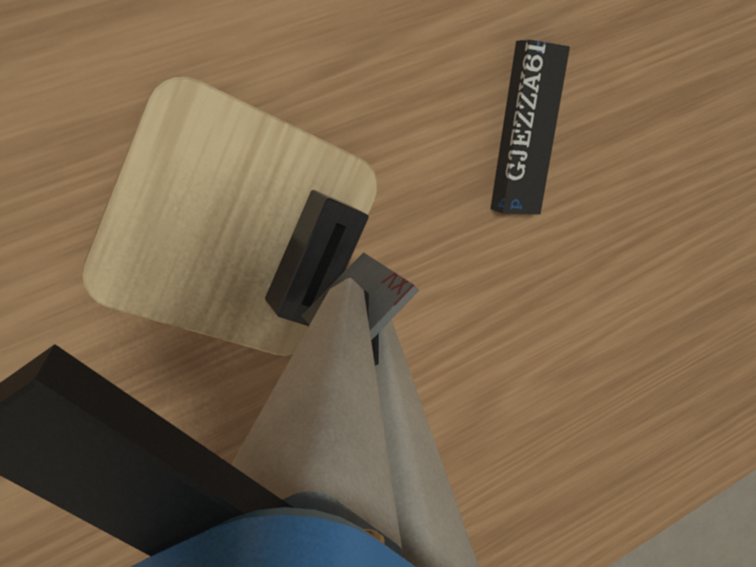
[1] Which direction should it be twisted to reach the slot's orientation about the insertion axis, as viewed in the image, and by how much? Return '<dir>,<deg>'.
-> counterclockwise,23
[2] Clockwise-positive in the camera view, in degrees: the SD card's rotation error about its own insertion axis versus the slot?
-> 23°
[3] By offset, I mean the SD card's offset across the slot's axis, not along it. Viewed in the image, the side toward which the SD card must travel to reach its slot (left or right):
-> Left
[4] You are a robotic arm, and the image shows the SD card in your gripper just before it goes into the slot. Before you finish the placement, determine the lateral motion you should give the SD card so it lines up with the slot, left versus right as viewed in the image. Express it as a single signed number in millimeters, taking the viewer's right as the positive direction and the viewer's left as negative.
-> -0.8 mm
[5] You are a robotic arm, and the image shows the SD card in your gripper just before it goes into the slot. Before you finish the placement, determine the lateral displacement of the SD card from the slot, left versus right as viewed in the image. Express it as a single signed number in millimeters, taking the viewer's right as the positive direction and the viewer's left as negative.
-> +0.8 mm
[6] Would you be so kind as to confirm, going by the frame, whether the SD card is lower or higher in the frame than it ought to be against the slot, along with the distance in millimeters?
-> Lower, 3.9 mm
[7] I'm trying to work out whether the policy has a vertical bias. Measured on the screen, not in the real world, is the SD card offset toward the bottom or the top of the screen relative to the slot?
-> Bottom
